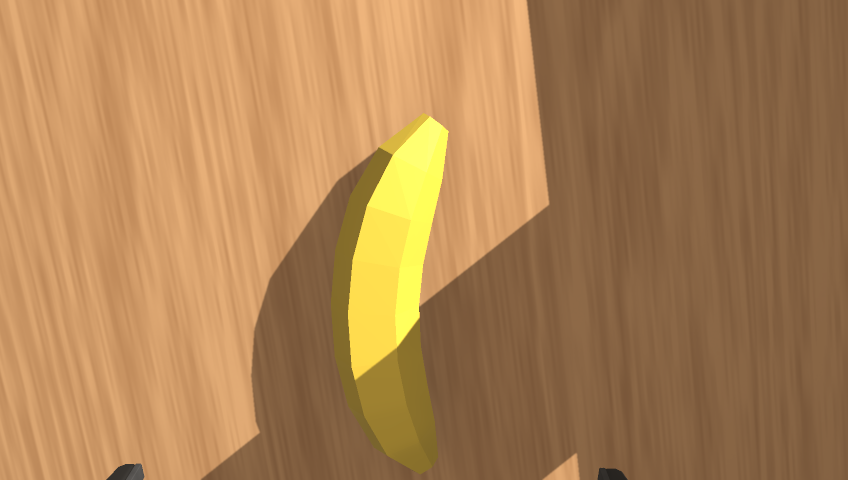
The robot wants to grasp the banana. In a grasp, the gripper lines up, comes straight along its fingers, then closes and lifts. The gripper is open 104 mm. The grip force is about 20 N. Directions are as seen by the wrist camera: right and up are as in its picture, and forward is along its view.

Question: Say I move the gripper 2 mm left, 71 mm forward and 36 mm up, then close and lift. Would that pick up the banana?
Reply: Yes

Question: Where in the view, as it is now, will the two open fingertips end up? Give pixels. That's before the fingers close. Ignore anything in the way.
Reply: (236, 287) and (530, 290)

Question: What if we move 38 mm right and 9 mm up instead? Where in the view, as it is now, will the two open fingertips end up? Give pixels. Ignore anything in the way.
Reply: (310, 428) and (763, 432)

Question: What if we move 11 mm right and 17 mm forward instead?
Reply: (220, 442) and (621, 446)

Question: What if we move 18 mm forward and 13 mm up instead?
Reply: (177, 392) and (576, 396)
